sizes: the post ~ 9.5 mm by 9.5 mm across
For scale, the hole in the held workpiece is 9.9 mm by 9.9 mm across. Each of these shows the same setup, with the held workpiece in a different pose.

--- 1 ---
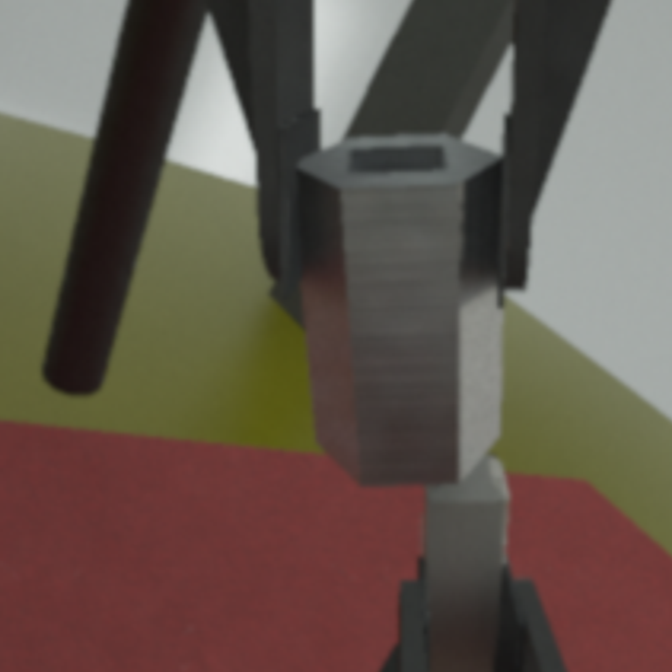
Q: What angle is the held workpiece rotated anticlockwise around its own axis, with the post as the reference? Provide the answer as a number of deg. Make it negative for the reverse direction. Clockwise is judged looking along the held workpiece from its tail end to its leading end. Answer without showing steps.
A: 0.2
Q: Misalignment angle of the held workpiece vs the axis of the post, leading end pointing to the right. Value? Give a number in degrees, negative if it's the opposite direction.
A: 2.1
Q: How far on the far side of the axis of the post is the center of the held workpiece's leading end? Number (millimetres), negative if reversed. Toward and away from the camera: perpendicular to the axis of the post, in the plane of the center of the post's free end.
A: 0.4
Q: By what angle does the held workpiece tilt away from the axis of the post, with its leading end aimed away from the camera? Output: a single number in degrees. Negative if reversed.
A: 5.9
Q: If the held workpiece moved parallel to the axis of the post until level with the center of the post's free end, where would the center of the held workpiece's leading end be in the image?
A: (407, 462)
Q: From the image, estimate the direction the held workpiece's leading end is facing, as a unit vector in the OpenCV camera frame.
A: [0.04, 0.85, 0.53]
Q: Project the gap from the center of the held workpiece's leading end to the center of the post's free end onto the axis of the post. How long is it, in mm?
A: 2.8 mm

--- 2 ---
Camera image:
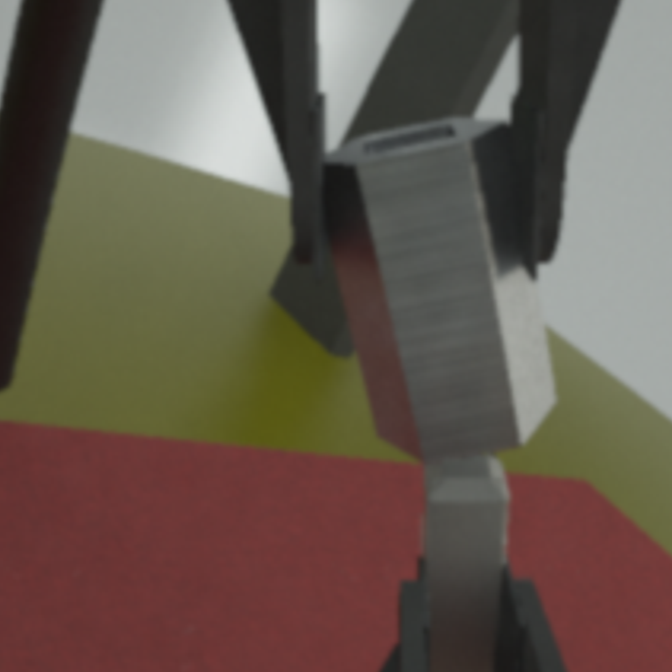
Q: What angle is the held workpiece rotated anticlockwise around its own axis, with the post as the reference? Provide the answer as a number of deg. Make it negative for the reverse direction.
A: 0.1
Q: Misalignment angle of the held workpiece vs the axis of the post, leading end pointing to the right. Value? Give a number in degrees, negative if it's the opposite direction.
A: 12.3
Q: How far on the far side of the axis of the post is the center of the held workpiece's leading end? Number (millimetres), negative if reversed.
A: 2.4
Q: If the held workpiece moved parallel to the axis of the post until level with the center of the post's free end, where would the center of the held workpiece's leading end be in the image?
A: (465, 456)
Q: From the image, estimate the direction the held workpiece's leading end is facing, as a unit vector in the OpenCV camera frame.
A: [0.21, 0.88, 0.42]
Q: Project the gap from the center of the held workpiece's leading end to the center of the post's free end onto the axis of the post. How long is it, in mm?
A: 4.6 mm

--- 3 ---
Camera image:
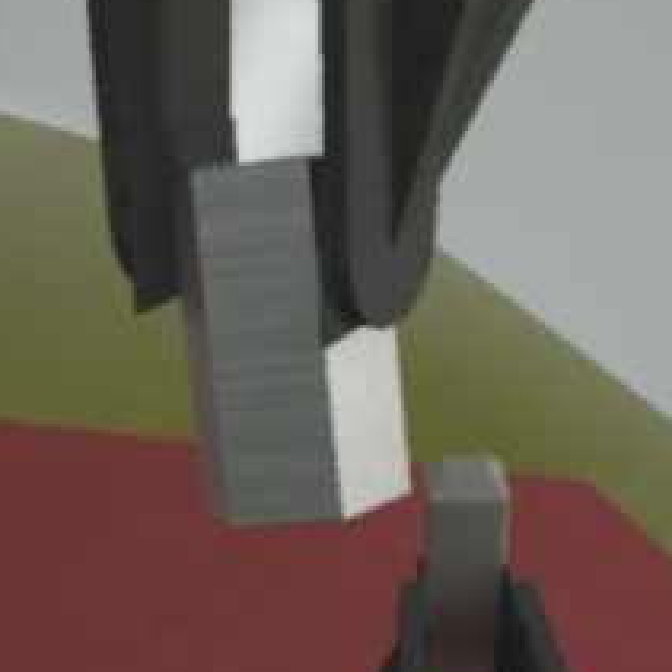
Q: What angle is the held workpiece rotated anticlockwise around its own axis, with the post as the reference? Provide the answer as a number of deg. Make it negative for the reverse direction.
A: -5.1
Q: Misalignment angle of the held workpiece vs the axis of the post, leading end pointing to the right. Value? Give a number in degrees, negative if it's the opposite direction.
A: 5.7
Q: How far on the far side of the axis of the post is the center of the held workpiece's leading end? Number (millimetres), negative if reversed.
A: -14.0
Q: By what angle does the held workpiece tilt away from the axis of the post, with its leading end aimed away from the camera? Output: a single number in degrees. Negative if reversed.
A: -16.9
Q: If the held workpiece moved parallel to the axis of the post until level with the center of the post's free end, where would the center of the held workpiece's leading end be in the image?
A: (306, 528)
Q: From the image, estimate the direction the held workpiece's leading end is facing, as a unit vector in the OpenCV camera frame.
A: [0.10, 0.98, 0.16]
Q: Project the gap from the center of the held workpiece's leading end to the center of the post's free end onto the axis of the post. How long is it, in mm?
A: 3.3 mm

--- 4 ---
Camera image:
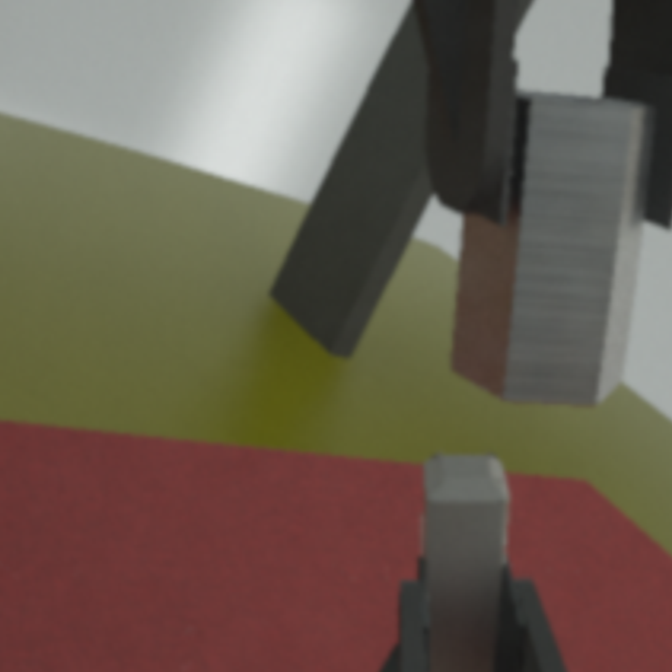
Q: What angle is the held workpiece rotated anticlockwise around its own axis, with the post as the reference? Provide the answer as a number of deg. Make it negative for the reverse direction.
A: -0.1
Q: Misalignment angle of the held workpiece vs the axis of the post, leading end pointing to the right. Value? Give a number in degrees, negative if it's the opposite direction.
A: -2.6
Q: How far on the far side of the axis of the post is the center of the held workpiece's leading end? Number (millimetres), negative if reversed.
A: 8.7
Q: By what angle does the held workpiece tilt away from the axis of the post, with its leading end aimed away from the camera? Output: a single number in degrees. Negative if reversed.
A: -3.3
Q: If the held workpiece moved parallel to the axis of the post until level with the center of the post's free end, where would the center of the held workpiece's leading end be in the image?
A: (532, 437)
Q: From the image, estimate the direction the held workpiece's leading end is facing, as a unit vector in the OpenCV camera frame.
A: [-0.05, 0.92, 0.39]
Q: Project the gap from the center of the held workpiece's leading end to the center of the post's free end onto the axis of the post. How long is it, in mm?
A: 8.2 mm

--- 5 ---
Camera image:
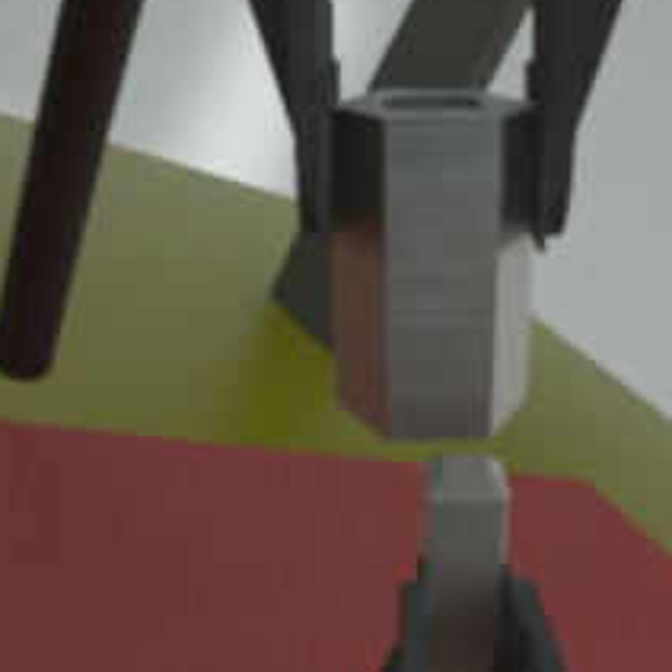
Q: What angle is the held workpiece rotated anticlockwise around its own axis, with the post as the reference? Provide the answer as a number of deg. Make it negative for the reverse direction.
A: 2.6
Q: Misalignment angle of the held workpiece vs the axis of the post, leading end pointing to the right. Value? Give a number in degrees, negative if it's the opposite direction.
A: 0.6
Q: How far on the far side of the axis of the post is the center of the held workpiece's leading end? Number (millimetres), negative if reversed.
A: -0.5
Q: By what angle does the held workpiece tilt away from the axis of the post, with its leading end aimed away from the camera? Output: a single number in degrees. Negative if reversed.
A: 2.0
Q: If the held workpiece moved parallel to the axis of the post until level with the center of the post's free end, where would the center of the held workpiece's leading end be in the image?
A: (430, 466)
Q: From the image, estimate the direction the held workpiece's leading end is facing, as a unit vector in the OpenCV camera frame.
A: [0.01, 0.88, 0.47]
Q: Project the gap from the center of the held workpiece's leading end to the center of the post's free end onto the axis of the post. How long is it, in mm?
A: 8.3 mm

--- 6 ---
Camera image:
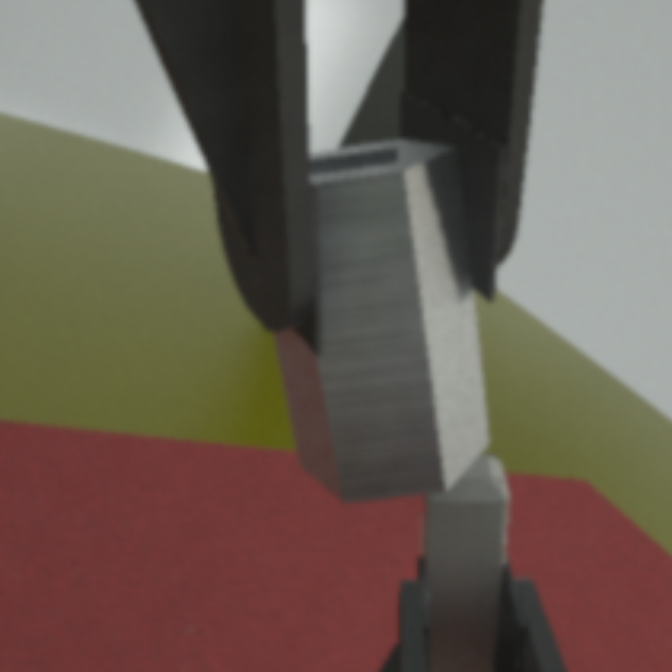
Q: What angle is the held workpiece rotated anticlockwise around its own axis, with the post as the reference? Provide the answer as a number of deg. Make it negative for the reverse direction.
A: -0.1
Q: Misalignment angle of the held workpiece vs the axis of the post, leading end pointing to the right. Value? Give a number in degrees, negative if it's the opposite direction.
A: 8.0
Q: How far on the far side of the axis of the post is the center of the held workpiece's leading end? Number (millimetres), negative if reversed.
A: -3.8
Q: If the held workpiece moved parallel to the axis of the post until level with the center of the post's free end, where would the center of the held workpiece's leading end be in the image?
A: (394, 479)
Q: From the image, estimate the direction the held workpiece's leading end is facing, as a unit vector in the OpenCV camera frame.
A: [0.14, 0.89, 0.43]
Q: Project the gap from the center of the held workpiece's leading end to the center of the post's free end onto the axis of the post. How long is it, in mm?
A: 2.8 mm

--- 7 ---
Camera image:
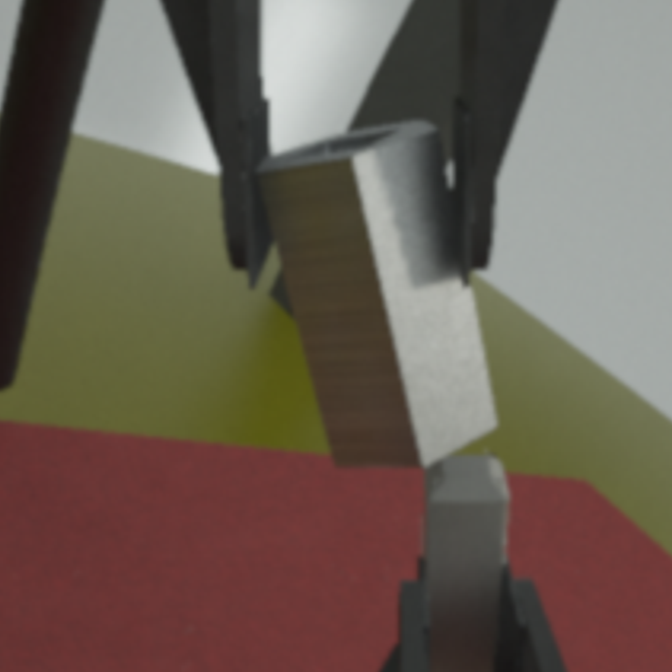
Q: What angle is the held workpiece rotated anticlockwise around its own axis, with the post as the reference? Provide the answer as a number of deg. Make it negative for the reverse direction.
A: -23.0
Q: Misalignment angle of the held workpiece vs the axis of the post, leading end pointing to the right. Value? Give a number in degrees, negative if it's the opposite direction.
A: 12.4
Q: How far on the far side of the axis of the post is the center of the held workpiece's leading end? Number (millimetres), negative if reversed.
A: 0.6
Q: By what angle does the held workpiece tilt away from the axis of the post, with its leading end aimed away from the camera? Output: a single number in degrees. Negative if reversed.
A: -0.3
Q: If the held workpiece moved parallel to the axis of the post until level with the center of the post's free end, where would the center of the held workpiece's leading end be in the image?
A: (409, 461)
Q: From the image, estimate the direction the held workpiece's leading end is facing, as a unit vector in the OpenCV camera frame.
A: [0.21, 0.89, 0.41]
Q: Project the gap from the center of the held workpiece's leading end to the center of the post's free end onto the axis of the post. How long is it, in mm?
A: 4.2 mm

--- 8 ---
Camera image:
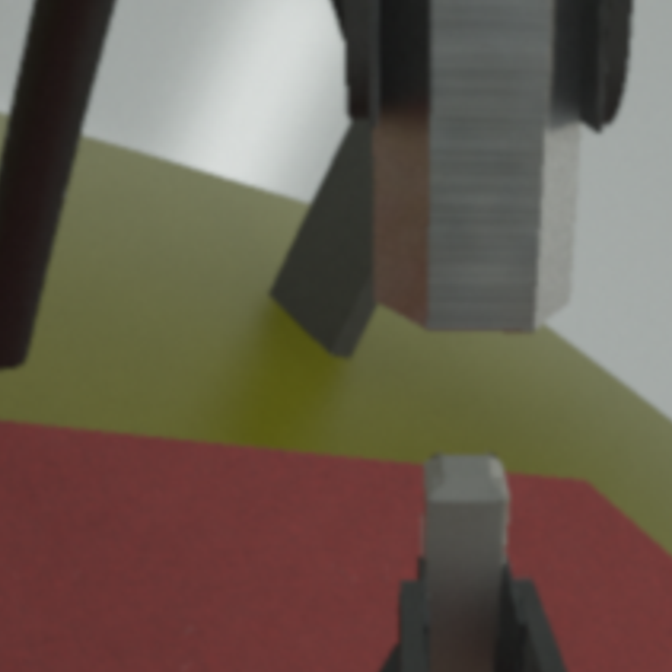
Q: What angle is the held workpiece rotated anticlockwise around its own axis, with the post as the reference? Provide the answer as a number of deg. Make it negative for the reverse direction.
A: 0.0
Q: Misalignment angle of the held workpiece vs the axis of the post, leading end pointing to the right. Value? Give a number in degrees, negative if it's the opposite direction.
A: 0.0
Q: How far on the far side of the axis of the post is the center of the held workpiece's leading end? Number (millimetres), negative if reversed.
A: 0.0
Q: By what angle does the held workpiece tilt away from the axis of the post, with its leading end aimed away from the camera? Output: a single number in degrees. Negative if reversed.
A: 0.0
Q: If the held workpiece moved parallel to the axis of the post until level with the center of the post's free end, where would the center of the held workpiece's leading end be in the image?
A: (466, 465)
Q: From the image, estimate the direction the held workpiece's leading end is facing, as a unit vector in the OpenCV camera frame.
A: [0.00, 0.90, 0.44]
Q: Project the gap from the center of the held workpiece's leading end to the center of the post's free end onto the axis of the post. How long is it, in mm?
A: 20.0 mm
